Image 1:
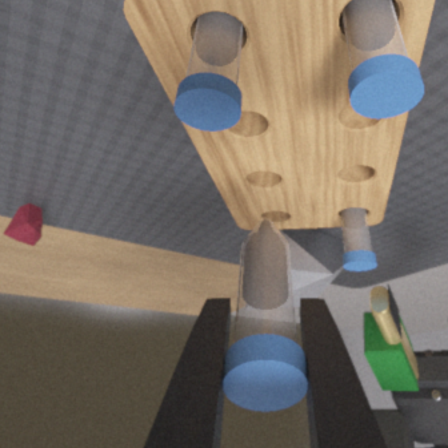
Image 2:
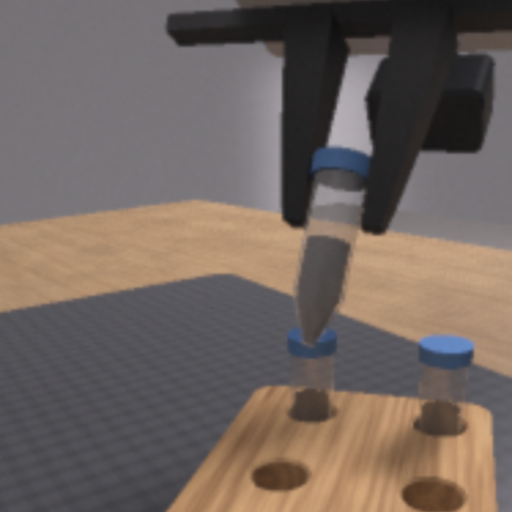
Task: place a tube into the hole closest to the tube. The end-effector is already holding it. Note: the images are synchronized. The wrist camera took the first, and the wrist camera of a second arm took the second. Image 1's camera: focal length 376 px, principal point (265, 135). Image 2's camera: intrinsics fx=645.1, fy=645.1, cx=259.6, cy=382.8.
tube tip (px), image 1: (265, 221)
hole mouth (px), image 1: (246, 126)
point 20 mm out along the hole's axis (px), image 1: (243, 171)
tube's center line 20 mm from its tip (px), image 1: (265, 270)
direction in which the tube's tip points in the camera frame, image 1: [0.00, -0.44, 0.90]
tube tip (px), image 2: (308, 345)
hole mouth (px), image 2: (279, 473)
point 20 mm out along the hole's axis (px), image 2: (278, 410)
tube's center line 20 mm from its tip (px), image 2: (323, 270)
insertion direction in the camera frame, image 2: [0.03, 0.92, 0.40]
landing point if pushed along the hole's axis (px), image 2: (308, 475)
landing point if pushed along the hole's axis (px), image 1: (267, 122)

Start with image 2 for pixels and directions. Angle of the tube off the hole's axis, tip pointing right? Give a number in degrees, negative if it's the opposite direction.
-12

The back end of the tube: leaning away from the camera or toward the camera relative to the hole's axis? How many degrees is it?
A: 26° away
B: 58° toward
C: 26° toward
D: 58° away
A

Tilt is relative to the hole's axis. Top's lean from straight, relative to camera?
26° away from the camera.

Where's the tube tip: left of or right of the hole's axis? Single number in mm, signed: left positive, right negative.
-8.2

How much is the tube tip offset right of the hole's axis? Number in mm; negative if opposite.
8.2

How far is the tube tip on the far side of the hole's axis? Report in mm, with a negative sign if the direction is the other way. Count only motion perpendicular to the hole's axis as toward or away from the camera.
-0.7
